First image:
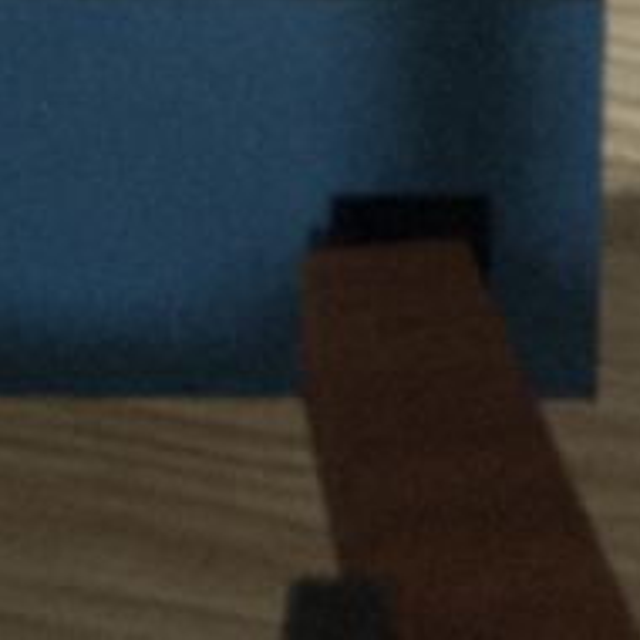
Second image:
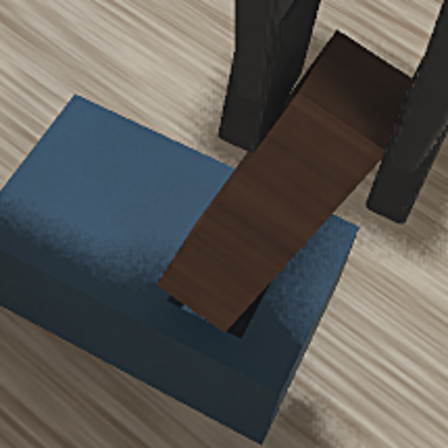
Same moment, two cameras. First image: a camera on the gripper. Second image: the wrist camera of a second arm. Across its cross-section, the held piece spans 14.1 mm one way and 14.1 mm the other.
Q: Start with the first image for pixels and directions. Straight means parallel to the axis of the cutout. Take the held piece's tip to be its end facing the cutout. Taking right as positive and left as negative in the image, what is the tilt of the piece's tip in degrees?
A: -14°
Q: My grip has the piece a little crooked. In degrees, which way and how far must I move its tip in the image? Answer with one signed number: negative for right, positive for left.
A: -14°
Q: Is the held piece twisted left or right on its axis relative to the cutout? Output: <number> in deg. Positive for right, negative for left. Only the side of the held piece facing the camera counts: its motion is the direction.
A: 1
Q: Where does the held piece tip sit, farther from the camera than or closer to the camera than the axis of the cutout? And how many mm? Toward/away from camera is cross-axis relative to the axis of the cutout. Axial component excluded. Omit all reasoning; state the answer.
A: 2.6 mm farther
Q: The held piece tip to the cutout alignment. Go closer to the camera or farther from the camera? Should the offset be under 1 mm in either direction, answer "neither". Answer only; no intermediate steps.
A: Closer
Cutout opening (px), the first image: (409, 268)
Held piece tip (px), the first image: (382, 319)
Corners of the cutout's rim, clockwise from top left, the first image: (327, 193), (491, 194), (490, 341), (330, 340)
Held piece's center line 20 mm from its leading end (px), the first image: (425, 453)
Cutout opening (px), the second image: (221, 288)
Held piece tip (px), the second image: (208, 278)
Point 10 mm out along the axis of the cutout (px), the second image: (228, 257)
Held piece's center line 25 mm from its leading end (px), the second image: (261, 212)
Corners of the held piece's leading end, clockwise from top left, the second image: (192, 226), (258, 272), (224, 332), (156, 285)
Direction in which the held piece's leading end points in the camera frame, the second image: [-0.29, 0.60, 0.75]
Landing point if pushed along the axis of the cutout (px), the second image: (204, 292)
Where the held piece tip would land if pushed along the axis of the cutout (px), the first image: (386, 291)
